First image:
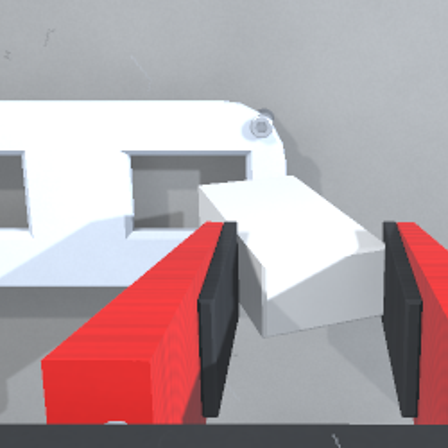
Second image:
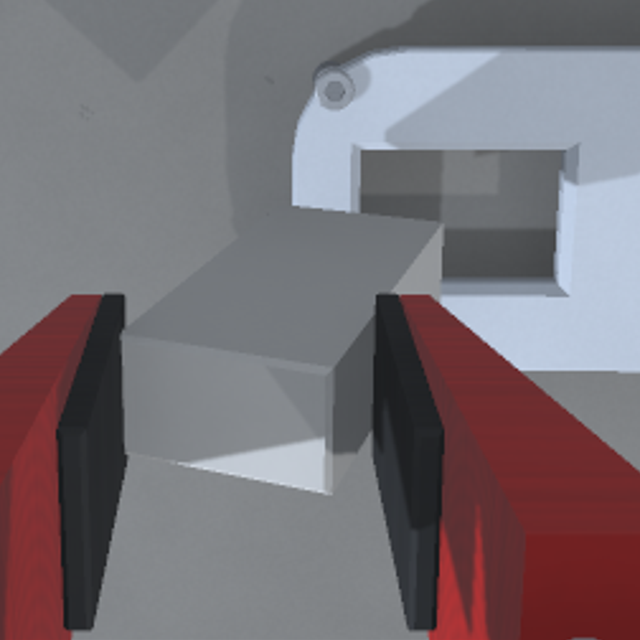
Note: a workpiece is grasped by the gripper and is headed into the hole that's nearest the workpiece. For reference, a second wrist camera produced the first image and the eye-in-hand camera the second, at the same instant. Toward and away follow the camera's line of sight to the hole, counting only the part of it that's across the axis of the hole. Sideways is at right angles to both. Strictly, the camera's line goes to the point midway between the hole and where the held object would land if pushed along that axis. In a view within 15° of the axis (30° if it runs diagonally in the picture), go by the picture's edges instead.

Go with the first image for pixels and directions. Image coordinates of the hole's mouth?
(187, 195)
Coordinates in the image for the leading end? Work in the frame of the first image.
(246, 207)
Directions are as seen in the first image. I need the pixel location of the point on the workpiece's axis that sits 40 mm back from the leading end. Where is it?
(311, 275)
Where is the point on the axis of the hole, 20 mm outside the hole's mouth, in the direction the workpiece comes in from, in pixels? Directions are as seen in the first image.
(171, 225)
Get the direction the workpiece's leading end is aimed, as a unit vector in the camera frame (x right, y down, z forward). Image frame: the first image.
[-0.36, -0.20, 0.91]
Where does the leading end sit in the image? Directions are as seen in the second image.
(359, 258)
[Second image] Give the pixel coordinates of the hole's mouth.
(462, 220)
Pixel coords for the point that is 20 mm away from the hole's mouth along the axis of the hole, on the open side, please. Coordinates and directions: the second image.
(490, 267)
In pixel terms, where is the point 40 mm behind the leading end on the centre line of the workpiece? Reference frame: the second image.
(248, 384)
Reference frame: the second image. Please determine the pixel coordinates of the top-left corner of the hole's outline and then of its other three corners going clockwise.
(361, 152), (568, 152), (560, 286), (358, 286)
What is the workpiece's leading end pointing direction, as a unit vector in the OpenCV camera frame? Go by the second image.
[0.37, -0.23, 0.90]
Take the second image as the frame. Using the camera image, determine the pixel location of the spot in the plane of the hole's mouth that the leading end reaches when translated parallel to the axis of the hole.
(351, 230)
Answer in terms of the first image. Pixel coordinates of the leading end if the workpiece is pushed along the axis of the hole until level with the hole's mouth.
(251, 190)
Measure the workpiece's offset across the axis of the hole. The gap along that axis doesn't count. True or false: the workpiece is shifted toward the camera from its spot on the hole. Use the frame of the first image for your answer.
True
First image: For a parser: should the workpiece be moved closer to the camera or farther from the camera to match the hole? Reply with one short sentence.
It should be moved farther from the camera.
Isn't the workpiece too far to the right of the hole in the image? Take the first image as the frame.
Yes
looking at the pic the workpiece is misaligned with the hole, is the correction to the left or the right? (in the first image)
to the left
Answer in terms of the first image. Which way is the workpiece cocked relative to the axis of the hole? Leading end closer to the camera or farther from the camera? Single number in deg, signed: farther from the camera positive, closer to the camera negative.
9
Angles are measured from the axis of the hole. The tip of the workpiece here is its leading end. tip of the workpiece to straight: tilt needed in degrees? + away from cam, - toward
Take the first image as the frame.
-9°
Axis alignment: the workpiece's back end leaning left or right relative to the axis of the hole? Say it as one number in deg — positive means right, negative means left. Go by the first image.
19
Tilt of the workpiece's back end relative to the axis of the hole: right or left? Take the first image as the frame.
Right
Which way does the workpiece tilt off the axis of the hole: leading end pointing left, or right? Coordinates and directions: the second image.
Right
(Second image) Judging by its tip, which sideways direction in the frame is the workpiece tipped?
Right
